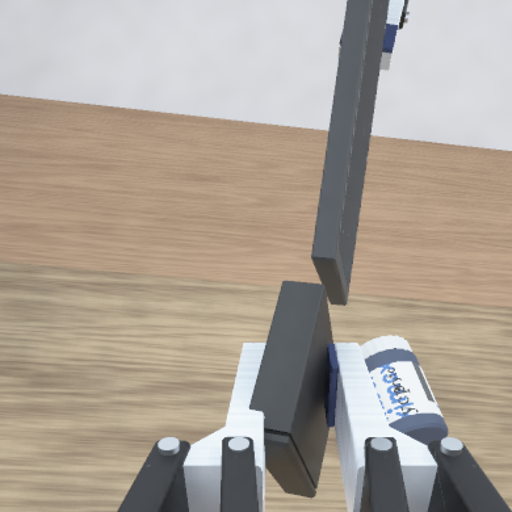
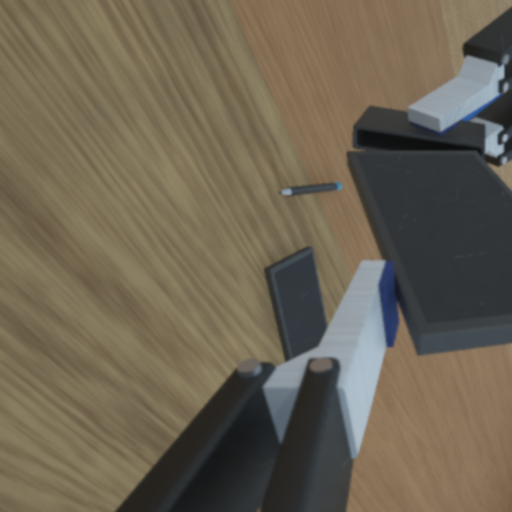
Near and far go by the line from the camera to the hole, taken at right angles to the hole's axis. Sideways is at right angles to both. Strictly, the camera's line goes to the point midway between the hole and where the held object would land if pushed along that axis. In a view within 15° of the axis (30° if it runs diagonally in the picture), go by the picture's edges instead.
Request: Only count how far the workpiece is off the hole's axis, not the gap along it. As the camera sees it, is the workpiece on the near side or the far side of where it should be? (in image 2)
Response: the near side

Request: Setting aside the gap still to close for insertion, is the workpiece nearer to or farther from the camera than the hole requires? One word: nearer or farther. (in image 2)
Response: nearer

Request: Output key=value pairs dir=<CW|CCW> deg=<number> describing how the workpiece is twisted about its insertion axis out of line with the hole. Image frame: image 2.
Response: dir=CCW deg=3

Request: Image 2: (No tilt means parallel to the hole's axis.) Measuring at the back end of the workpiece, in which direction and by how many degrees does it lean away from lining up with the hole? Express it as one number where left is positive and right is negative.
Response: -19°

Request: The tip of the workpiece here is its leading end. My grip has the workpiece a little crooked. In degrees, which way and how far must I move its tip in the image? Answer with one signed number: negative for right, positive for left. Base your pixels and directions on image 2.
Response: -19°

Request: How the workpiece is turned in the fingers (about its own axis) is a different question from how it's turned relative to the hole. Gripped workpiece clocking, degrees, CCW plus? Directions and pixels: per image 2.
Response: -8°

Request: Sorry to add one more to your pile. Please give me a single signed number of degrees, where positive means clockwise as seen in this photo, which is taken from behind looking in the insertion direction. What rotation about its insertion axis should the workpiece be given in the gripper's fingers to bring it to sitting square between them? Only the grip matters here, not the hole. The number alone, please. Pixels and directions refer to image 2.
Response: -8
